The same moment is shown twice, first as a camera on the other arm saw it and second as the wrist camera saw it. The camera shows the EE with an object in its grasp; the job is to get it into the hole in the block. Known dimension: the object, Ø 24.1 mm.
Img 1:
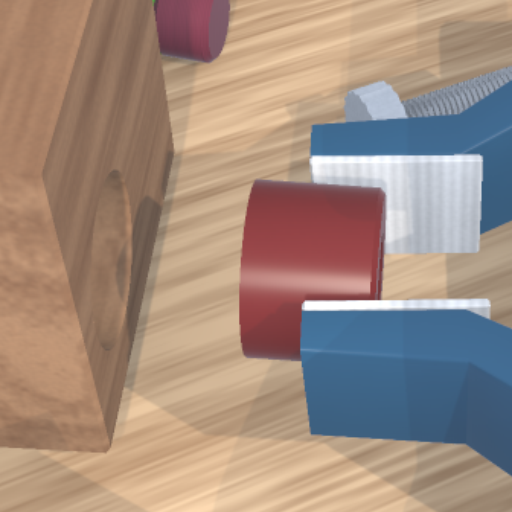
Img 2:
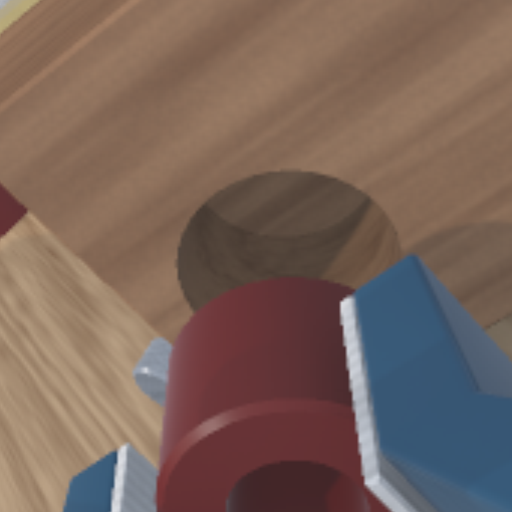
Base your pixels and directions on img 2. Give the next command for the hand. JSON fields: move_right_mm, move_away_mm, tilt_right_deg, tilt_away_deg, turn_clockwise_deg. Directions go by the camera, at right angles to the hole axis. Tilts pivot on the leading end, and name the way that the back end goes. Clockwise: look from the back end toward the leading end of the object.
{"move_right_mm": 0.0, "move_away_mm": 0.0, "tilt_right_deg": 0, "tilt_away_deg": 0, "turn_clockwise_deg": 0}
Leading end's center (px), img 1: (252, 268)
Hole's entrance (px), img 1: (112, 260)
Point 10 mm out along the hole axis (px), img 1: (187, 264)
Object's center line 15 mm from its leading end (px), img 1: (363, 276)
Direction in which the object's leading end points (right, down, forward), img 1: [-1.00, -0.07, -0.02]
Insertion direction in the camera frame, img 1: [-1.00, -0.06, -0.03]
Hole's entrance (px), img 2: (288, 266)
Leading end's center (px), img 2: (293, 378)
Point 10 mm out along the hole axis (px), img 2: (290, 323)
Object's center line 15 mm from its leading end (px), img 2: (296, 493)
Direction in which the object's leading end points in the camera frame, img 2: [0.10, -0.54, 0.83]
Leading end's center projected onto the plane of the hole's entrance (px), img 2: (288, 266)
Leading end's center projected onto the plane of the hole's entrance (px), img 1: (112, 260)
